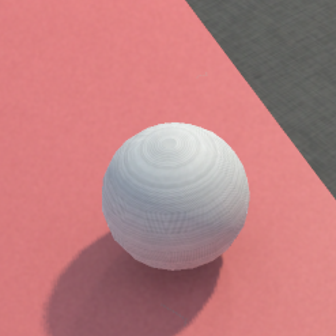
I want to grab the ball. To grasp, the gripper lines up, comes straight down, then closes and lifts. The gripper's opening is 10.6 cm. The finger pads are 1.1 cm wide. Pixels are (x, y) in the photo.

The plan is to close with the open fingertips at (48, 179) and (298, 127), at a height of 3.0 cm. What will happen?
It slips out as the fingers close.
